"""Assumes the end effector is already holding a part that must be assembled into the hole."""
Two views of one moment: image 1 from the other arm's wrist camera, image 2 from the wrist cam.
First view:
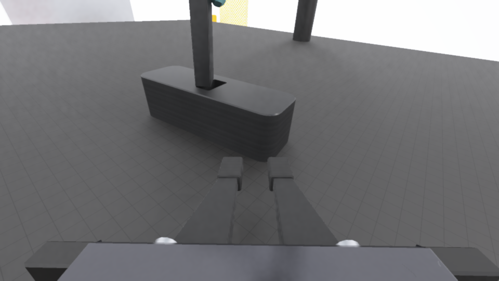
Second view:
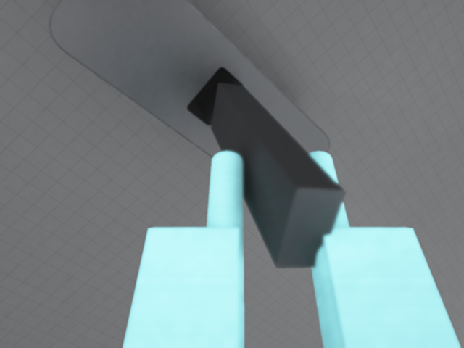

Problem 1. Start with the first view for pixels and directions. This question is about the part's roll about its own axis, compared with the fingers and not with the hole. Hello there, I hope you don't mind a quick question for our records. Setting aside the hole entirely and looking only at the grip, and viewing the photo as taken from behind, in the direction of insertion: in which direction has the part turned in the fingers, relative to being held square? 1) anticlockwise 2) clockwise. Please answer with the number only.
2

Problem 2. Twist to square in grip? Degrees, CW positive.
-10.7°

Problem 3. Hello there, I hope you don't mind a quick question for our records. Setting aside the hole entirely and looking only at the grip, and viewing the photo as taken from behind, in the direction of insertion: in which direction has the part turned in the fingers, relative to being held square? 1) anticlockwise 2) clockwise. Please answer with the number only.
2

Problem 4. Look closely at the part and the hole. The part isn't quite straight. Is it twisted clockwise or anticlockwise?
anticlockwise

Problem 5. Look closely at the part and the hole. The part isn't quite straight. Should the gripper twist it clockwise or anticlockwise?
clockwise

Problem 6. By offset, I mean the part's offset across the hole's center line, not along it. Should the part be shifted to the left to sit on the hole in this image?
No

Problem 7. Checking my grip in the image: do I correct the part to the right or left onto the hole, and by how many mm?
Right, 4 mm

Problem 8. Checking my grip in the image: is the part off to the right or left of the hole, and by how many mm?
Left, 4 mm

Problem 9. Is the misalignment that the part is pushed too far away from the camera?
Yes
